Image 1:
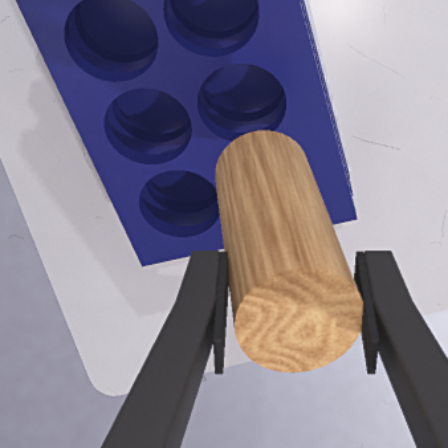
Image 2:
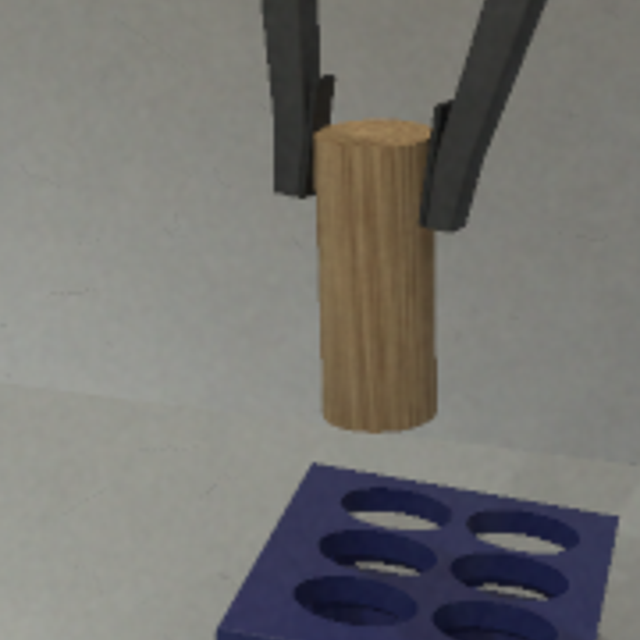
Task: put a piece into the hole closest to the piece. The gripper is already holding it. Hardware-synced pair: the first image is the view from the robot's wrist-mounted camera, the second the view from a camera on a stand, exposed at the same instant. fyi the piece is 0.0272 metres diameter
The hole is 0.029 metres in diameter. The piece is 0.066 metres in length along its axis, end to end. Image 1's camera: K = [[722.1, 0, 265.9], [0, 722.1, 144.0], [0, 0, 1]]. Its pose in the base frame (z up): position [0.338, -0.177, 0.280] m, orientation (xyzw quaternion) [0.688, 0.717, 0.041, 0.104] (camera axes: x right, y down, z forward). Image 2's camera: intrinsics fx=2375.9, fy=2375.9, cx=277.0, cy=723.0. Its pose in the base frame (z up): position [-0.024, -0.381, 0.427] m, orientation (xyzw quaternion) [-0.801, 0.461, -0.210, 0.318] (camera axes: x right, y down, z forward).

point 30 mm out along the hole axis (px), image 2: (394, 434)
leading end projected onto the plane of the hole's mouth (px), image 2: (362, 538)
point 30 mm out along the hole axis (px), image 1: (238, 152)

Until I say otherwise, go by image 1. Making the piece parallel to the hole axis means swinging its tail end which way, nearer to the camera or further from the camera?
further

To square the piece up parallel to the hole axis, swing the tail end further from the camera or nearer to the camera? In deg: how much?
6° further

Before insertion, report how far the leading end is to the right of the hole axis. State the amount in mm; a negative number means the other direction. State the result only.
7.0
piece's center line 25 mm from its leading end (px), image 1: (273, 218)

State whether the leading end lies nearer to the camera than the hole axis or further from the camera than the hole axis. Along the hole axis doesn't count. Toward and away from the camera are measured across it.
further

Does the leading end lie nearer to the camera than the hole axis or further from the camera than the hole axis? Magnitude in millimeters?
5.3 mm further
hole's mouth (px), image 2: (377, 552)
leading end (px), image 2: (379, 412)
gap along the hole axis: 32.2 mm
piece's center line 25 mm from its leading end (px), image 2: (377, 311)

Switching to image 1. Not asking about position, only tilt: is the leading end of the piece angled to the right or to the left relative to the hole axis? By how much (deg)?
7° left

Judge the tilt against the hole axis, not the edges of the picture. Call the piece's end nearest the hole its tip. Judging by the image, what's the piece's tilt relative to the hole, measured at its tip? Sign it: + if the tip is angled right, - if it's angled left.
-7°
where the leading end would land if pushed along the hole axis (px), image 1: (262, 119)
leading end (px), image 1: (262, 173)
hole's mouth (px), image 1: (241, 104)

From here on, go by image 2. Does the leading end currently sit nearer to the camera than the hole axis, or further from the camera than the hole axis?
further

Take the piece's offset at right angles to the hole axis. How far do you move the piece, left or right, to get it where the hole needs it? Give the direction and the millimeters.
4.2 mm right

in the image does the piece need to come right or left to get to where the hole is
right
